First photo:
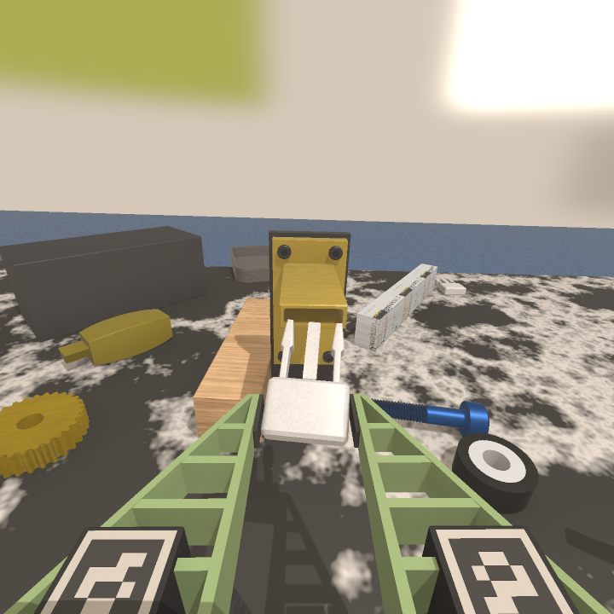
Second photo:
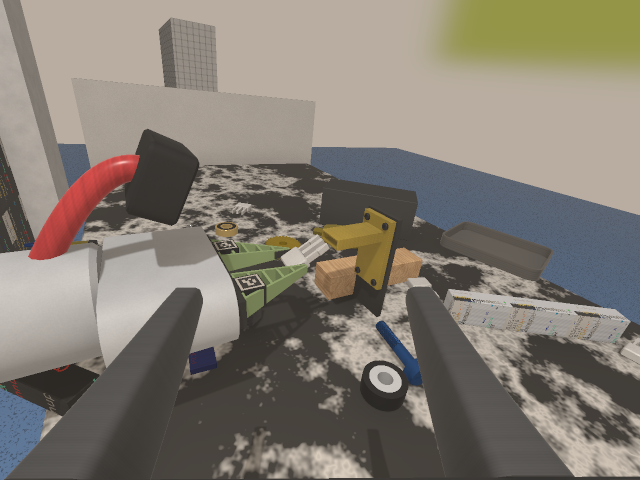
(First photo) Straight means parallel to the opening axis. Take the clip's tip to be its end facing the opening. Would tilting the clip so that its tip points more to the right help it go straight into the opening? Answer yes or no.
no
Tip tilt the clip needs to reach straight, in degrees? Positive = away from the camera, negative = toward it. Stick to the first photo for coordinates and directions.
+33°
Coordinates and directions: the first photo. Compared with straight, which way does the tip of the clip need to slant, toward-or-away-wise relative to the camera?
Away from the camera
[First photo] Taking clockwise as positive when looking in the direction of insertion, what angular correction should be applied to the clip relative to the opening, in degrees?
2°
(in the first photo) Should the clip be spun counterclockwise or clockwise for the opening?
Clockwise
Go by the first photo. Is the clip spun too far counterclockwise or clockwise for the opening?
Counterclockwise
